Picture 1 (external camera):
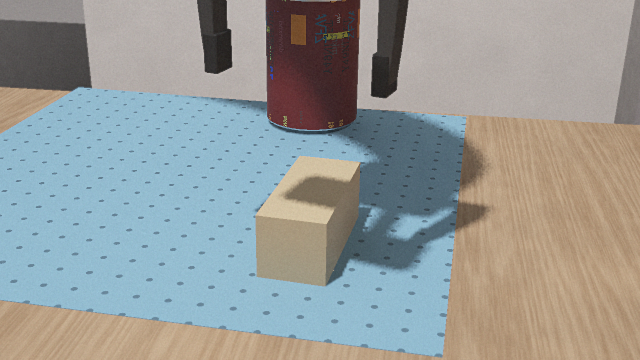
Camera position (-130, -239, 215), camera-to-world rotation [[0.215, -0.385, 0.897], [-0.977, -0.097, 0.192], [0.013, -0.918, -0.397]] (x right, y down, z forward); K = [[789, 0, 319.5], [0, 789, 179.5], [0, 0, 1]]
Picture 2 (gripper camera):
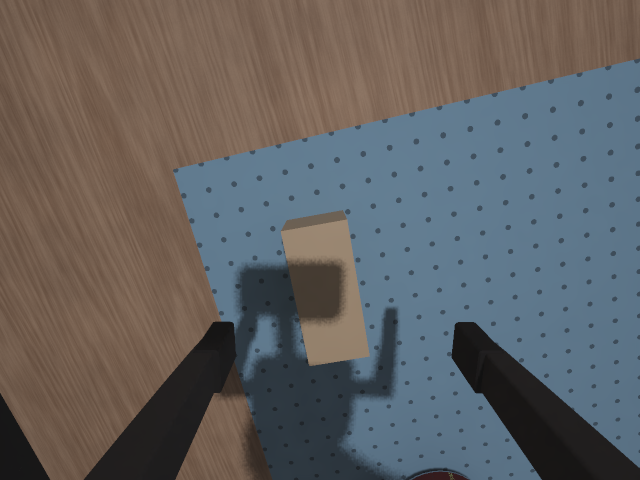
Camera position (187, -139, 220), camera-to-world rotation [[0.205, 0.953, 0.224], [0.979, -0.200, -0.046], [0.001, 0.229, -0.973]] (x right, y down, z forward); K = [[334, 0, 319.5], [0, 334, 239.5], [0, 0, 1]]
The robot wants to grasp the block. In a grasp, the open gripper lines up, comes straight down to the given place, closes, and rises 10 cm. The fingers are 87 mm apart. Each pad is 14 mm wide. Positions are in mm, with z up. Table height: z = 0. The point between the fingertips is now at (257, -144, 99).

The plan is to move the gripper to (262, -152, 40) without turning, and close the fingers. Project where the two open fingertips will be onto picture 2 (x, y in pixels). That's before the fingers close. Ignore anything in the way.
(249, 297) and (400, 297)

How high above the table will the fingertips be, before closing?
40 mm

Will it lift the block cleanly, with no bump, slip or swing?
No.

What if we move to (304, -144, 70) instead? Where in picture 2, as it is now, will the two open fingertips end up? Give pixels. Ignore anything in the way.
(272, 390) and (441, 390)

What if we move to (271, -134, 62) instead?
(279, 322) and (448, 323)

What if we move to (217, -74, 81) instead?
(384, 201) and (594, 201)

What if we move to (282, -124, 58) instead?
(302, 334) and (465, 334)
